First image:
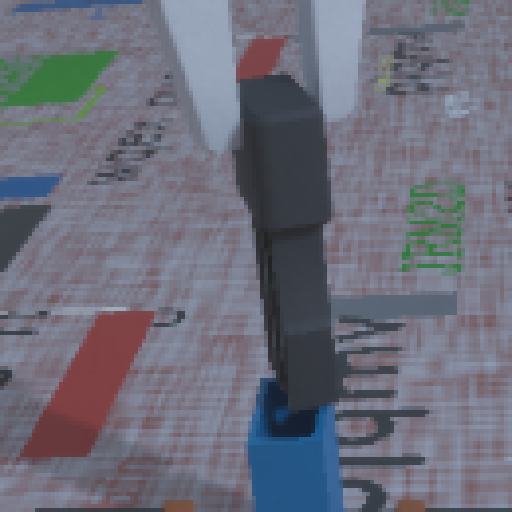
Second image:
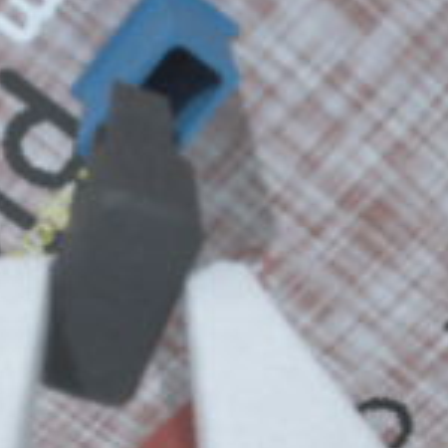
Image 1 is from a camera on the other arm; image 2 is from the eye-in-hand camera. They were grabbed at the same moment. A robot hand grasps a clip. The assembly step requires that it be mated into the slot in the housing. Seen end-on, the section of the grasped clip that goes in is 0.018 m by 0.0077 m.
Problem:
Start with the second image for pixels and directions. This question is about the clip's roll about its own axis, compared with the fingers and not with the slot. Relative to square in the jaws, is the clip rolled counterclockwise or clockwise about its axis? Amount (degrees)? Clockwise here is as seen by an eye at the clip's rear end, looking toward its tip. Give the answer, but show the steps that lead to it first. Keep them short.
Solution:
Across its tip, its midline runs from (93, 133) to (147, 152)
Square in the fingers, that would run from (91, 142) to (149, 143)
So it's rolled about 19° clockwise
Answer: Clockwise, 19°
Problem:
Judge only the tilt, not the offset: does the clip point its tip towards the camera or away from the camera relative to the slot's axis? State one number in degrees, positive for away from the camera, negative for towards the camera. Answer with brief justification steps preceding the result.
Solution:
If it were straight, the clip would be seen about 19° from end-on
It's seen about 19° from end-on
Its rear end leans 19 - 19 = 0°
Answer: 0
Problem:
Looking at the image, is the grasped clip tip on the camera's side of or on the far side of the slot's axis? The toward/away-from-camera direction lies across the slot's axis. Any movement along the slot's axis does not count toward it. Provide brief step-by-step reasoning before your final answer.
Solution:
The second image: tip at (120, 143), slot at (157, 115)
The first image: tip at (303, 384), slot at (290, 407)
Let g be the gap along the axis, d the offset away from the second image's camera, and s the offset to the right in the second image
s ≈ -5.0 mm
In the second image it looks 3.4 mm out along the axis: 0.3 g + 0.95 d + 0.06 s = 3.4
In the first image it looks 3.4 mm out along the axis: 0.88 g + 0.4 d - 0.24 s = 3.4
Solving: g = 0.9 mm, d = 3.6 mm
Answer: Far side
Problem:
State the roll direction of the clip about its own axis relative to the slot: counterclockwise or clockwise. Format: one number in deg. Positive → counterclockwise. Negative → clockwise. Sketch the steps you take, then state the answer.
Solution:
Across its tip, its midline runs from (93, 133) to (147, 152)
Matched to the slot, that would run from (97, 126) to (143, 159)
So it's rolled about 17° counterclockwise
Answer: 17
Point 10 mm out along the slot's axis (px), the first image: (283, 349)
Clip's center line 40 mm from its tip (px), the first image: (276, 135)
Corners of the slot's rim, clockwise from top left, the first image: (267, 380), (322, 377), (314, 437), (255, 440)
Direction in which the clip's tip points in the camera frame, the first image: [0.10, 0.87, 0.48]
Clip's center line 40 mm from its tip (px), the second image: (115, 280)
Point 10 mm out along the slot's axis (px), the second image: (159, 139)
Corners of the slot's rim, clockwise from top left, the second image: (175, 39), (228, 80), (139, 187), (87, 150)
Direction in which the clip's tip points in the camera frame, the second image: [0.02, -0.44, 0.90]
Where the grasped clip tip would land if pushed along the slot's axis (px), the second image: (120, 141)
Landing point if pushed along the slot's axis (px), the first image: (303, 389)
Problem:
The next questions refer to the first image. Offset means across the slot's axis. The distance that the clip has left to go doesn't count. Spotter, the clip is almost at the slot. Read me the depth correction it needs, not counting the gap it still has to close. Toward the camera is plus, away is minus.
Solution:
+5.7 mm
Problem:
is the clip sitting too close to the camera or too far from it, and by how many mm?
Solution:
too far from the camera, 5.7 mm
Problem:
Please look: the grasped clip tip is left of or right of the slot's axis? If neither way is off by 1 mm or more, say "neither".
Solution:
Right
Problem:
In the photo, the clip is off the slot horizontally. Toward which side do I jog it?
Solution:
The left side
